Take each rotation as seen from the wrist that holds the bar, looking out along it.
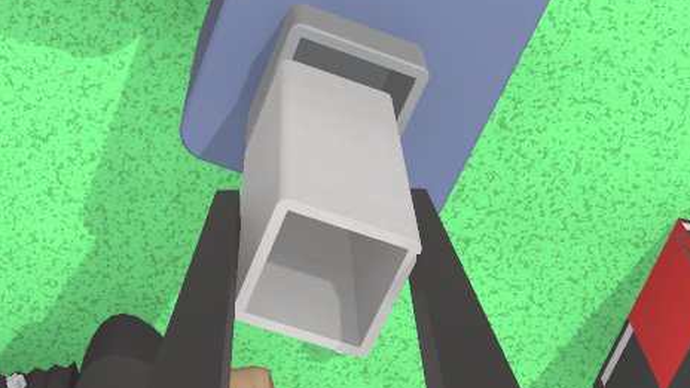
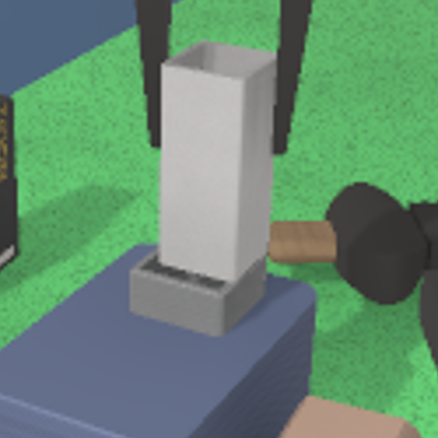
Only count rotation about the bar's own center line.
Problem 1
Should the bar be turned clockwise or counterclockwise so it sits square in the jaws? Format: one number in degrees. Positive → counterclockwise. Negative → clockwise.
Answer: 21.0
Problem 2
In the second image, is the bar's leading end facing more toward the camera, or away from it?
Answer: away
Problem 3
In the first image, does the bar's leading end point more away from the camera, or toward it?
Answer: away
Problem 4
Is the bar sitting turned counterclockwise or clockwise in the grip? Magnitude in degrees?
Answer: clockwise, 21.0°
